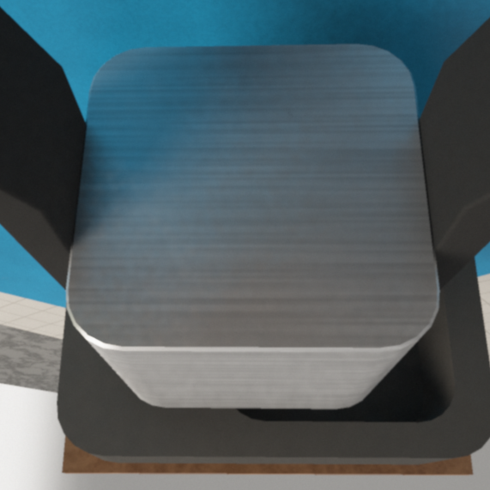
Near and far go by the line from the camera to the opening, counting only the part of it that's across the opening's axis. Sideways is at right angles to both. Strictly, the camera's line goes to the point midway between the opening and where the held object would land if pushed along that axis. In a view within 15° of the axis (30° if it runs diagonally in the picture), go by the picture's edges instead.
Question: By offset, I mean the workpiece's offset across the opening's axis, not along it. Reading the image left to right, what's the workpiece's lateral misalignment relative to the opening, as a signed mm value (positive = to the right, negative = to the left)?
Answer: -19.3 mm
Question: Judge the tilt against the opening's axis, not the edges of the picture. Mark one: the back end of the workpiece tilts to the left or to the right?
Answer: left
